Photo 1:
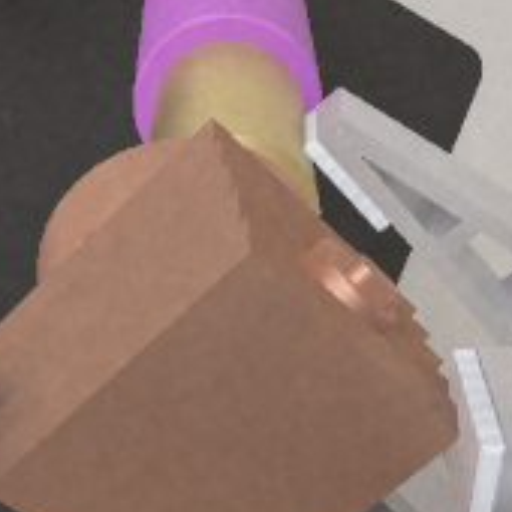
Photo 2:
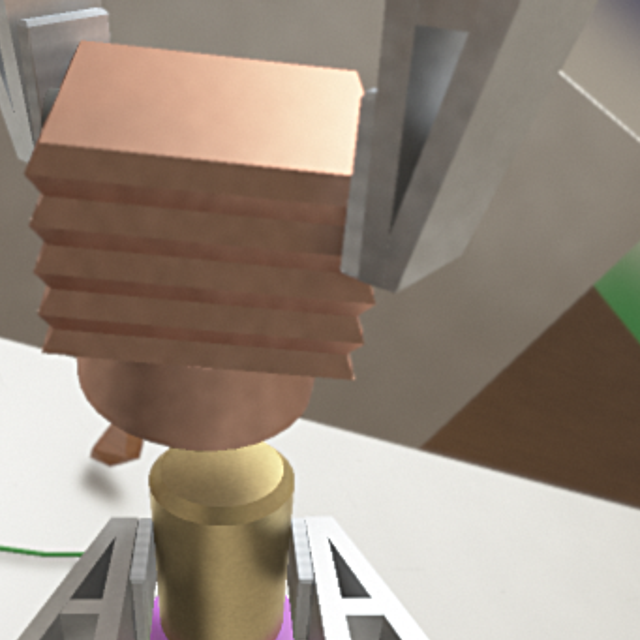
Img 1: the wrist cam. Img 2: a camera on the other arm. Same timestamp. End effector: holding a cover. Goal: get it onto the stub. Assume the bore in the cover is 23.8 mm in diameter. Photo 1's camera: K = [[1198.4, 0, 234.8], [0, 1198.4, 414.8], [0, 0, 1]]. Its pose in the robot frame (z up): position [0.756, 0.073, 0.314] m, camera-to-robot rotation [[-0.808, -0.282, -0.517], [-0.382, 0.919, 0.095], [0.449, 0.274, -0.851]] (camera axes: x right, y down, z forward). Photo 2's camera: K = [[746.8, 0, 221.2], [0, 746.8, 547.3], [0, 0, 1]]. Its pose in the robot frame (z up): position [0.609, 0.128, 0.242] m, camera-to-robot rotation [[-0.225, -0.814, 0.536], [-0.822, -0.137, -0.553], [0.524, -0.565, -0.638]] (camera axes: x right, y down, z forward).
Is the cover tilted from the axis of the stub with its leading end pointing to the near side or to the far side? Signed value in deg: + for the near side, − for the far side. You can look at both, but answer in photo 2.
-6
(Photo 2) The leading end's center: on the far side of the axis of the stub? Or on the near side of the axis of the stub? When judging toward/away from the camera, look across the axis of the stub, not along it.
far side
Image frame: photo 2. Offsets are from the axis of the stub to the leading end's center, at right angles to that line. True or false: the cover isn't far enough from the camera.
False
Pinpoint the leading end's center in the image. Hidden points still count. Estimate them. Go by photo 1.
(182, 269)
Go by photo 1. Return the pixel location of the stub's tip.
(232, 224)
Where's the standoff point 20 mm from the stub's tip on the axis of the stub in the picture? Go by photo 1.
(235, 307)
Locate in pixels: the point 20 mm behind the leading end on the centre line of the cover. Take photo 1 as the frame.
(205, 364)
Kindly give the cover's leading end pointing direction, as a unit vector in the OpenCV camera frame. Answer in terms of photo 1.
[-0.16, -0.61, 0.78]
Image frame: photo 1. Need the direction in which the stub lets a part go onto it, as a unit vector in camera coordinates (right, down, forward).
[-0.02, -0.61, 0.79]
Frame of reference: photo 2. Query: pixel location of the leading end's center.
(195, 373)
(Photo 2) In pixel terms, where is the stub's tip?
(221, 466)
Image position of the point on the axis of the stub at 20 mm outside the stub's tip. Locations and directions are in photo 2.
(221, 351)
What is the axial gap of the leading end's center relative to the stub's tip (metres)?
0.013 m
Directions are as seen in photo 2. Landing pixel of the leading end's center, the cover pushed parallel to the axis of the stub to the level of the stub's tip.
(197, 447)
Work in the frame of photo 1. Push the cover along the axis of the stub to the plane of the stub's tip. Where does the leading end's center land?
(183, 216)
